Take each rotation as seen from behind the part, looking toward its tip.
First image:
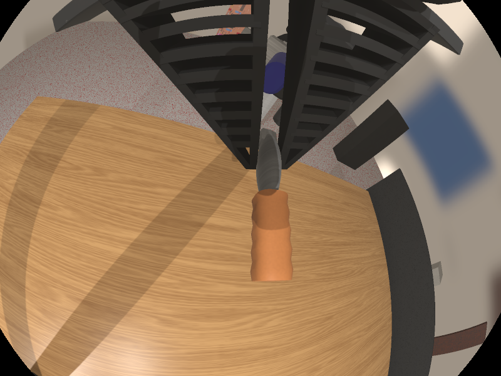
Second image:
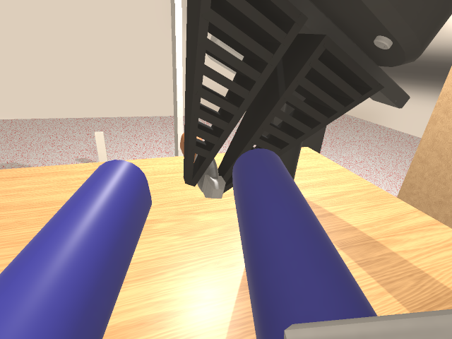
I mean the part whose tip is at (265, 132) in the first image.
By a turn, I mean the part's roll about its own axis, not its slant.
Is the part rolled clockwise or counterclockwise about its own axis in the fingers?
clockwise
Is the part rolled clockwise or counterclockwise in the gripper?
clockwise
